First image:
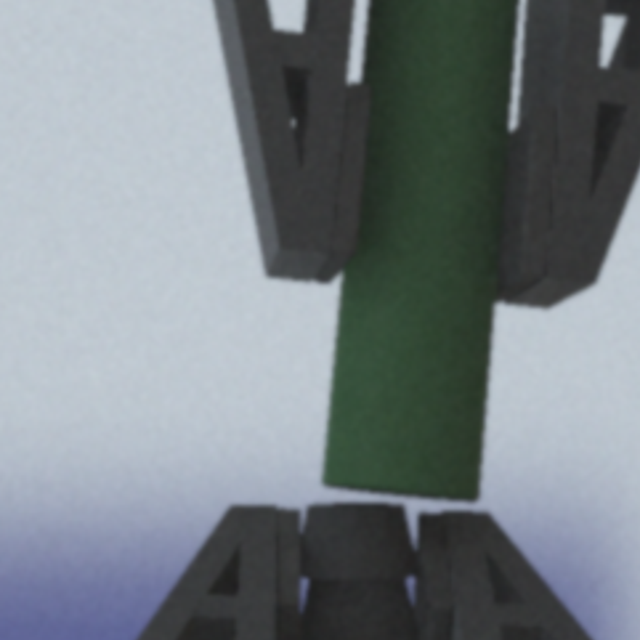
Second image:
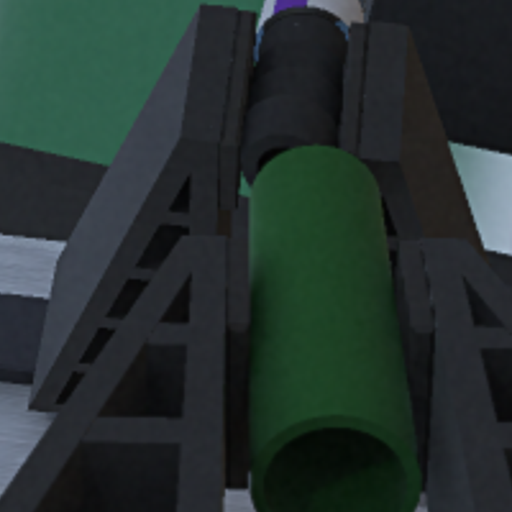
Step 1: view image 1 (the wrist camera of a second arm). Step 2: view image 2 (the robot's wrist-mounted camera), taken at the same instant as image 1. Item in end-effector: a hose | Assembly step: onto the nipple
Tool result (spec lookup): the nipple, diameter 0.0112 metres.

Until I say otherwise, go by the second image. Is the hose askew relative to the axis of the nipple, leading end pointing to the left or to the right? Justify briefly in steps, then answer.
Leading end at (314, 202)
30 mm back along its center line: (326, 368)
If it were straight, that would be at (285, 383)
The difference has a component of 37.5 px to the right
At about 11.16 px/mm, that's 37.5 / 11.16 = 3.4 mm
Its back end leans asin(3.4 / 30) = 7° that way, so its leading end points to the left
Answer: Left

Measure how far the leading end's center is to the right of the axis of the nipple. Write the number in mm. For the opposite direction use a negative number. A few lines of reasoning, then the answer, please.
Leading end at (314, 202), nipple at (282, 169)
Gap along the axis ≈ 1.0 mm
Pushed straight on, it lands at (315, 196)
Its miss has a component of 36.9 px to the right
Scale that way ≈ 9.41 px/mm
Offset = 36.9 / 9.41 = 3.9 mm
Answer: 3.9

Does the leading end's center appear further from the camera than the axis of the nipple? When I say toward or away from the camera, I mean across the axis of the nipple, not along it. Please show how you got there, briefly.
The second image: leading end at (314, 202), nipple at (282, 169)
The first image: leading end at (399, 494), nipple at (355, 504)
Let g be the gap along the axis, d the offset away from the second image's camera, and s the offset to the right in the second image
s ≈ 3.9 mm
In the second image it looks 2.7 mm out along the axis: 0.54 g + 0.84 d - 0.02 s = 2.7
In the first image it looks 0.9 mm out along the axis: 1.0 g - 0.06 d = 0.9
Solving: g = 1.1 mm, d = 2.6 mm
Answer: Yes

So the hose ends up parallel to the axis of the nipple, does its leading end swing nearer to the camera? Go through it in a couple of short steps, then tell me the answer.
Leading end at (314, 202)
30 mm back along its center line: (326, 368)
If it were straight, that would be at (285, 383)
The difference has a component of 21.1 px nearer to the camera
At about 8.8 px/mm, that's 21.1 / 8.8 = 2.4 mm
Its back end leans asin(2.4 / 30) = 5° that way, so its leading end points further from the camera
Answer: Yes
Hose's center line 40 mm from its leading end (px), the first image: (438, 55)
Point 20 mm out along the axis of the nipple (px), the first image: (351, 281)
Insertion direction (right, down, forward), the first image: [0.01, 0.99, -0.10]
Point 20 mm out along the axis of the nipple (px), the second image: (261, 280)
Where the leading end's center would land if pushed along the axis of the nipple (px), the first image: (399, 506)
